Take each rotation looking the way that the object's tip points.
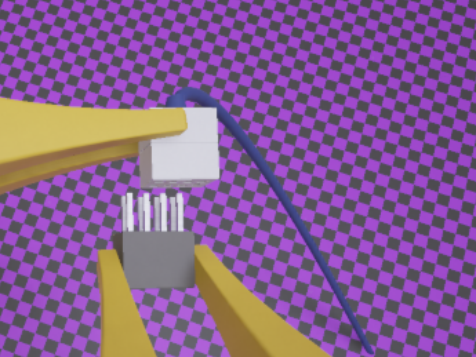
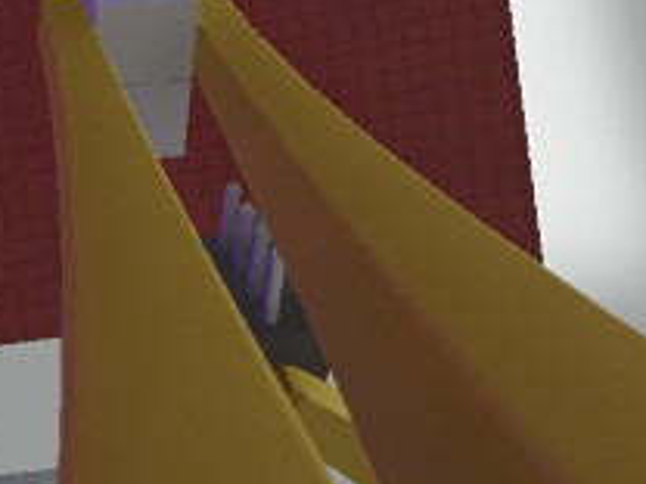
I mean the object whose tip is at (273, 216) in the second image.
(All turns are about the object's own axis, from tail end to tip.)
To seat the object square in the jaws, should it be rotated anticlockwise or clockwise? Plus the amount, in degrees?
Anticlockwise, 5 degrees
